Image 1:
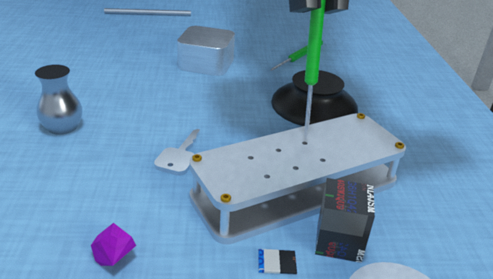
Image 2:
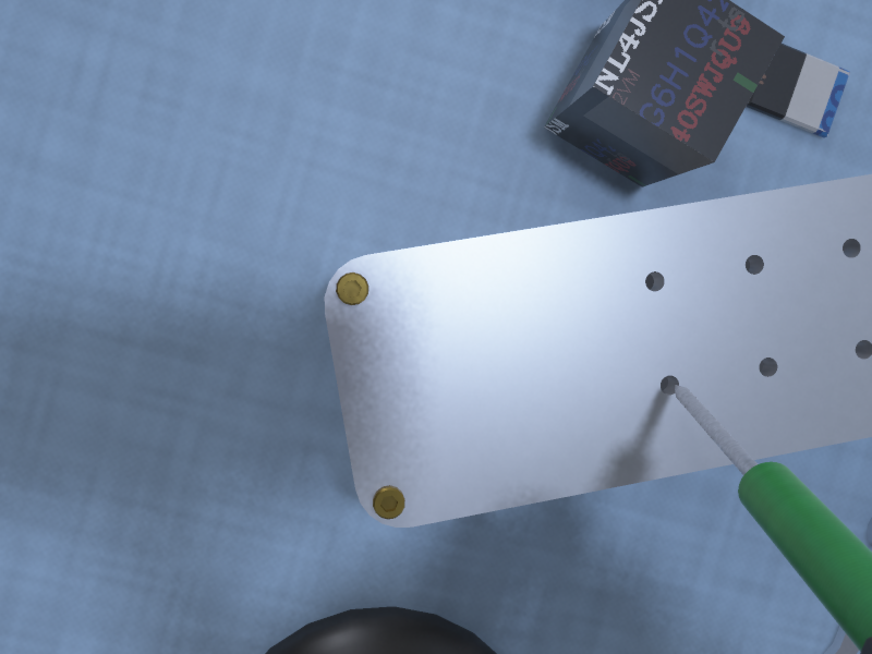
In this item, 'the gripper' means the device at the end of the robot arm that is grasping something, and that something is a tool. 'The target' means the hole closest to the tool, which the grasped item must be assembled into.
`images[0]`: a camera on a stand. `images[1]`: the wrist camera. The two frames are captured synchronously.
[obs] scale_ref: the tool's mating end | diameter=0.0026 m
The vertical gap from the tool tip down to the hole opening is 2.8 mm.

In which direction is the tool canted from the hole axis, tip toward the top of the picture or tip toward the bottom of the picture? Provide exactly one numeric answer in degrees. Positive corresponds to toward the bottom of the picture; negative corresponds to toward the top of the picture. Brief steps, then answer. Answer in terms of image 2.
Tip at (675, 385)
50 mm back along its center line: (813, 539)
If it were straight, that would be at (852, 440)
The difference has a component of 107.7 px toward the bottom of the picture
At about 8.39 px/mm, that's 107.7 / 8.39 = 12.8 mm
Its back end leans asin(12.8 / 50) = 15° that way, so its tip points toward the top of the picture
So: -15

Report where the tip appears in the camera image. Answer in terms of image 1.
(305, 139)

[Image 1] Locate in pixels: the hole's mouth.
(304, 143)

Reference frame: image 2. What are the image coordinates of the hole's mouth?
(669, 385)

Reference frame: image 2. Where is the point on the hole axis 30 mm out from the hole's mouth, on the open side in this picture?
(753, 411)

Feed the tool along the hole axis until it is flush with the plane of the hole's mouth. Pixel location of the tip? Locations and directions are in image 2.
(669, 383)

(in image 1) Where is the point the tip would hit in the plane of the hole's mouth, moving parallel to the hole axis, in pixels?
(305, 143)
